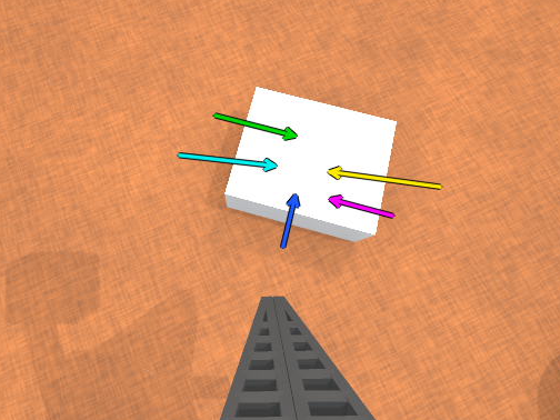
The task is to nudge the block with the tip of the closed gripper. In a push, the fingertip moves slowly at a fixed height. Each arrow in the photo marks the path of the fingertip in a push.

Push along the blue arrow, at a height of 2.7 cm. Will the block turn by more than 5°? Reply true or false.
false
